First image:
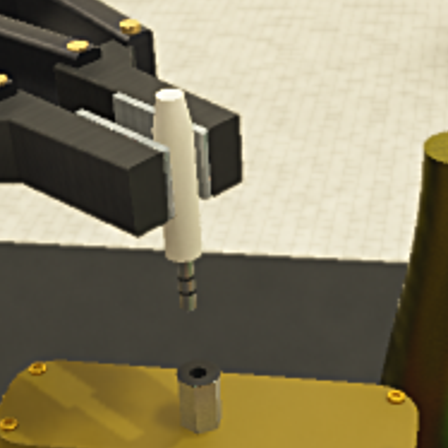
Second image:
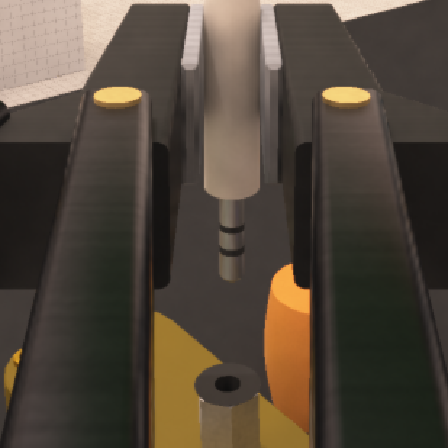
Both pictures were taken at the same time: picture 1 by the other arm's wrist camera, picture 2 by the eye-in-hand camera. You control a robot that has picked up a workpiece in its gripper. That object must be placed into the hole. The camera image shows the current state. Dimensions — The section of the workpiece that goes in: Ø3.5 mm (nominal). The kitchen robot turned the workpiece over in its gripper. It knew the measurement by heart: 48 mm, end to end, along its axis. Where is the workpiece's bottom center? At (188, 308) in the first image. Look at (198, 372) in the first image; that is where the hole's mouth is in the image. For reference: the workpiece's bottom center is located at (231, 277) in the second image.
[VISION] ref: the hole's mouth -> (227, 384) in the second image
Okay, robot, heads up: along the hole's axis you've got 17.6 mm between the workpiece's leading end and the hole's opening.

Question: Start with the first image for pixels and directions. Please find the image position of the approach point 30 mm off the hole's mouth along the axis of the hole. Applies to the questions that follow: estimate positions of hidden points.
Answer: (191, 255)

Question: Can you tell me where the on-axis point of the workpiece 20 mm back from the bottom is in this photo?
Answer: (181, 226)

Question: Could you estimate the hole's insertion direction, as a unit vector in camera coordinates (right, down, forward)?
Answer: [0.07, 0.78, 0.62]

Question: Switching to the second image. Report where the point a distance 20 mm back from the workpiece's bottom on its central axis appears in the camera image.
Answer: (231, 147)

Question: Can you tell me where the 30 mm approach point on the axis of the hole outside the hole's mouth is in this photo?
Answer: (220, 196)

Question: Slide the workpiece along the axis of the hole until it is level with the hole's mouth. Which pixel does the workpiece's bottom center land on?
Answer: (235, 385)

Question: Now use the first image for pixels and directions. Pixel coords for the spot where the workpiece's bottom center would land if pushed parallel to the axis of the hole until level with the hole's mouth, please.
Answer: (193, 374)

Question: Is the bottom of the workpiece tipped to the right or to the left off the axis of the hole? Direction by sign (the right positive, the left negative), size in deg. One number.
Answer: 1.0

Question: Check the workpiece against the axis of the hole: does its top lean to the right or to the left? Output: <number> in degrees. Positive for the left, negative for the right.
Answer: 1.0

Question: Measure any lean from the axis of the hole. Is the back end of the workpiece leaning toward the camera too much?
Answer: Yes

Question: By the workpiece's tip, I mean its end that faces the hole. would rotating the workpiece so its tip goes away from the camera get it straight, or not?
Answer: no

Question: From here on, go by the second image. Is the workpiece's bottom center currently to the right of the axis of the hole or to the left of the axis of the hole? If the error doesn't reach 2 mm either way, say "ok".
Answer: ok

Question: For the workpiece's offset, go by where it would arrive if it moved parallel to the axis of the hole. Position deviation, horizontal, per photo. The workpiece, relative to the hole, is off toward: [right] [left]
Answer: Right

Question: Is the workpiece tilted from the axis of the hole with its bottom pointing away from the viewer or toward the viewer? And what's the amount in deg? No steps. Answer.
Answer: 0.5° toward
